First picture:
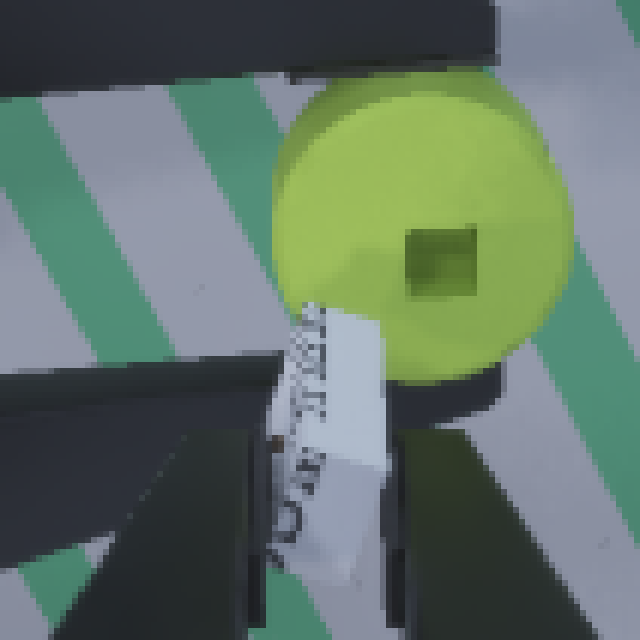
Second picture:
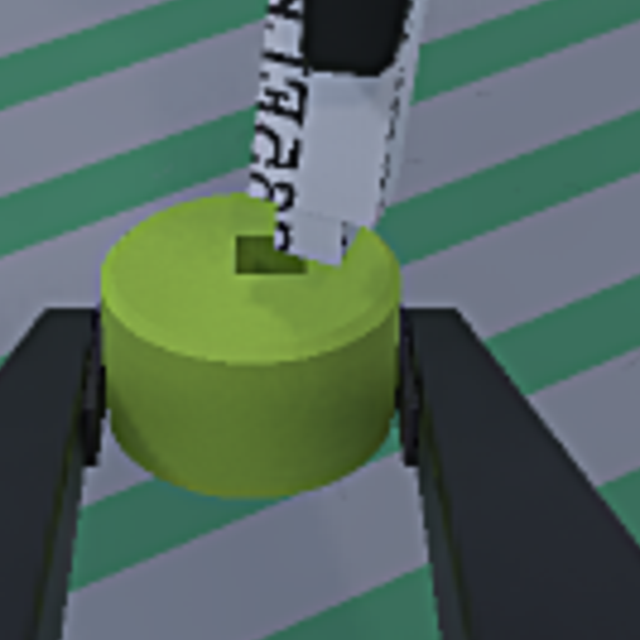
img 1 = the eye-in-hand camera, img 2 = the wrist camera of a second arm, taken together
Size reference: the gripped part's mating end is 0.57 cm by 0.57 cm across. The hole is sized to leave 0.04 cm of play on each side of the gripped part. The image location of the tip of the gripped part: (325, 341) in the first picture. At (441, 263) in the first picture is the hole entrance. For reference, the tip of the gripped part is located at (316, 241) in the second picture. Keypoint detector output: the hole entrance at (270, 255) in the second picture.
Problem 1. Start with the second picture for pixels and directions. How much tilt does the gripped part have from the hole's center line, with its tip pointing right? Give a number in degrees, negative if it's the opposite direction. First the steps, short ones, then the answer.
Tip at (316, 241)
10 mm back along its center line: (330, 138)
If it were straight, that would be at (318, 135)
The difference has a component of 11.3 px right
At about 12.54 px/mm, that's 11.3 / 12.54 = 0.9 mm
Its tail end leans asin(0.9 / 10) = 5° that way, so its tip points left
Final answer: -5
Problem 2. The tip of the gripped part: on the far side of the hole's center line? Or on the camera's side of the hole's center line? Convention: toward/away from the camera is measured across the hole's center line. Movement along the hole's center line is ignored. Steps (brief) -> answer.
The second picture: tip at (316, 241), hole at (270, 255)
The first picture: tip at (325, 341), hole at (441, 263)
Let g be the gap along the axis, d the offset away from the second picture's camera, and s the offset to the right in the second picture
s ≈ 4.0 mm
In the second picture it looks 1.2 mm out along the axis: 0.84 g + 0.54 d - 0.01 s = 1.2
In the first picture it looks -11.4 mm across the axis (right is positive): 0.97 d - 0.23 s = -11.4
Solving: g = 8.4 mm, d = -10.8 mm
Final answer: camera's side
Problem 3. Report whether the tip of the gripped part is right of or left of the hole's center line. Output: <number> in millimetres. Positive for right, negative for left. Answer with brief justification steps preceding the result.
Tip at (316, 241), hole at (270, 255)
Gap along the axis ≈ 8.3 mm
Pushed straight in, it lands at (314, 323)
Its miss has a component of 45.2 px right
Scale that way ≈ 11.33 px/mm
Offset = 45.2 / 11.33 = 4.0 mm
Final answer: 4.0
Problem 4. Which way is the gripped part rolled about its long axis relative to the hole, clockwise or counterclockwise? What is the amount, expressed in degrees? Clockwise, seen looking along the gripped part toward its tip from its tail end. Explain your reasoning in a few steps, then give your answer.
Across its tip, its midline runs from (284, 232) to (348, 250)
Matched to the hole, that would run from (282, 238) to (350, 244)
So it's rolled about 20° clockwise
Final answer: 20 degrees clockwise
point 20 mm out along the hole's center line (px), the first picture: (460, 342)
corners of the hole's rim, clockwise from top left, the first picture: (404, 231), (476, 227), (478, 295), (406, 299)
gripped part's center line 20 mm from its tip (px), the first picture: (324, 452)
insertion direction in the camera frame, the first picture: [-0.03, -0.36, 0.93]
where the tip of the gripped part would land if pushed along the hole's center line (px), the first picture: (322, 308)
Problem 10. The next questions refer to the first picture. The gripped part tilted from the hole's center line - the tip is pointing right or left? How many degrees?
2 degrees right
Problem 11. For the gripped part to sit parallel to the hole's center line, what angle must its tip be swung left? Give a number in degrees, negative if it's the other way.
2
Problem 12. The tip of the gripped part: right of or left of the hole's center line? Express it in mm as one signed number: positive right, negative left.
-11.2
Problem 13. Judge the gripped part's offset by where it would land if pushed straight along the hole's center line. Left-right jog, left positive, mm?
-11.2 mm
